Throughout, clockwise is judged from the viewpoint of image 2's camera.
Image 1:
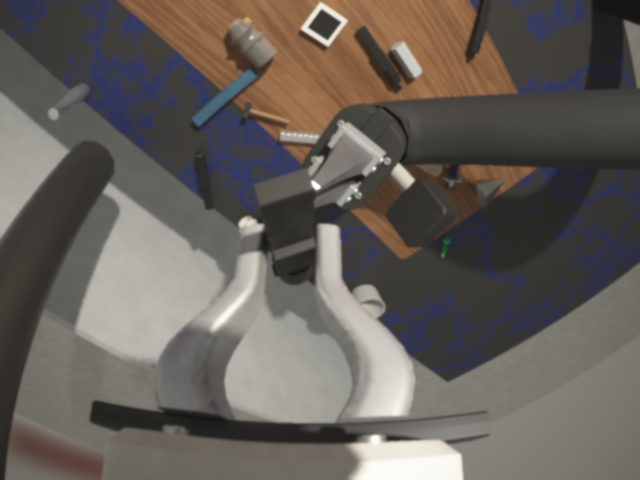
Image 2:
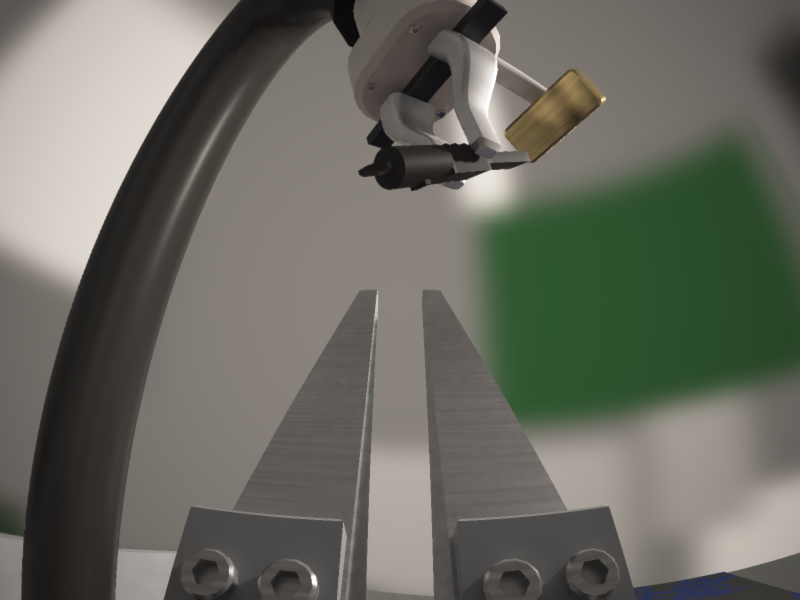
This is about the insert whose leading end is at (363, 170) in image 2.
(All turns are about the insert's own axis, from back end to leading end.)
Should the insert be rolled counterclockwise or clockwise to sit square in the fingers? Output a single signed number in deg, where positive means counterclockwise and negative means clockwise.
19.6

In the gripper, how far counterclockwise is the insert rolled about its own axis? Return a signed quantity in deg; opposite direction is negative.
-19.6

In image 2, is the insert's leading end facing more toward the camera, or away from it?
Toward
